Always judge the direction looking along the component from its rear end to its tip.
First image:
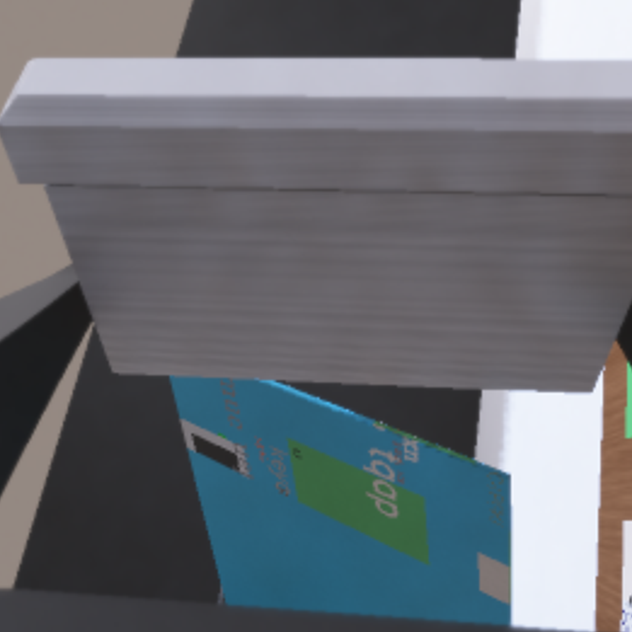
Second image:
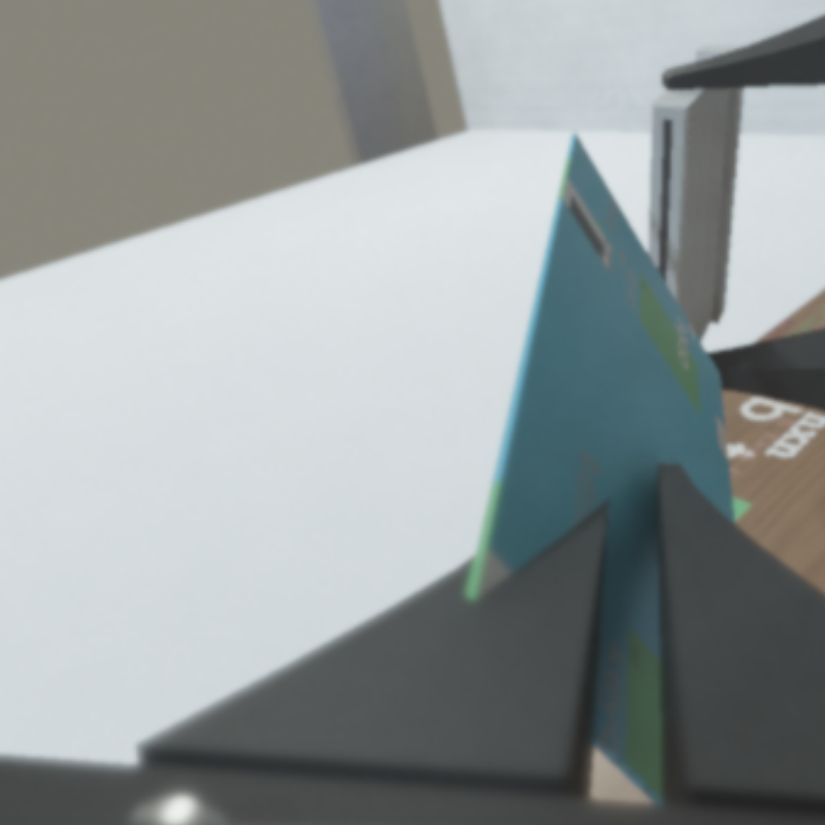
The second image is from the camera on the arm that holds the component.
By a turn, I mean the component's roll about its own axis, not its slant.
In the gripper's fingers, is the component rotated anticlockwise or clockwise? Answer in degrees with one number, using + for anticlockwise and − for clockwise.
29

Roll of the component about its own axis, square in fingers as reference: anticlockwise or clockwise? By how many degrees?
29° anticlockwise
